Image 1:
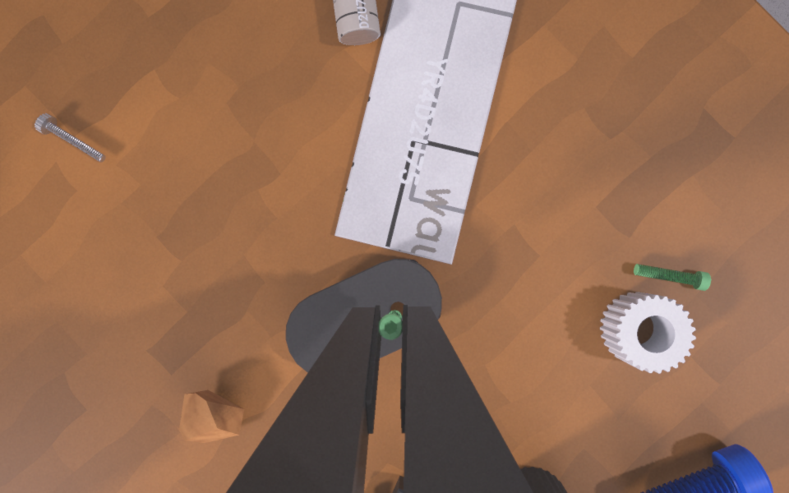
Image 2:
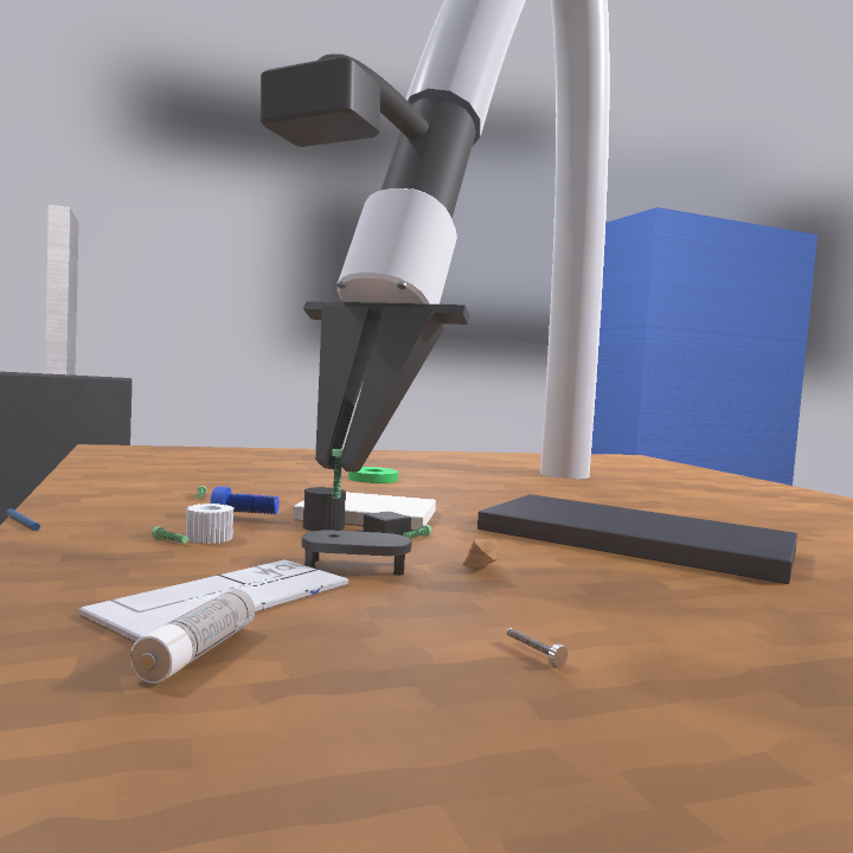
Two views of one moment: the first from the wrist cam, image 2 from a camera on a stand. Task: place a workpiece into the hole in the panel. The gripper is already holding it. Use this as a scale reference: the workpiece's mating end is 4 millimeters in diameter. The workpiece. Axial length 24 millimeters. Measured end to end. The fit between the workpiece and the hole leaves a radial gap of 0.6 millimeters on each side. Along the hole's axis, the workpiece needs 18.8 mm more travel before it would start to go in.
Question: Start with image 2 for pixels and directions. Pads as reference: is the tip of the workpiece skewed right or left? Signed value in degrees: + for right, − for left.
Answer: 0
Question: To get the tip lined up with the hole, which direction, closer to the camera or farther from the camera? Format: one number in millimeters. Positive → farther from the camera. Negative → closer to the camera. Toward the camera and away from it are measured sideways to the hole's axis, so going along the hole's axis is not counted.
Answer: -0.1
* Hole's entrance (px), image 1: [397, 309]
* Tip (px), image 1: [394, 316]
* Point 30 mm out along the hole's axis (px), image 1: [393, 320]
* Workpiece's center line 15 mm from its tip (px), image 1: [392, 323]
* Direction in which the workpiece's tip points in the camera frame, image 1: [0.05, 0.01, 1.00]
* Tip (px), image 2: [336, 497]
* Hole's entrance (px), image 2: [333, 535]
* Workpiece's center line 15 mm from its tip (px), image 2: [337, 467]
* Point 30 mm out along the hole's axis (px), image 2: [336, 474]
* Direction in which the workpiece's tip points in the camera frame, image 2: [-0.06, 1.00, 0.07]
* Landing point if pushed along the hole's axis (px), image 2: [334, 535]
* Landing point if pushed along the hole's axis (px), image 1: [397, 310]
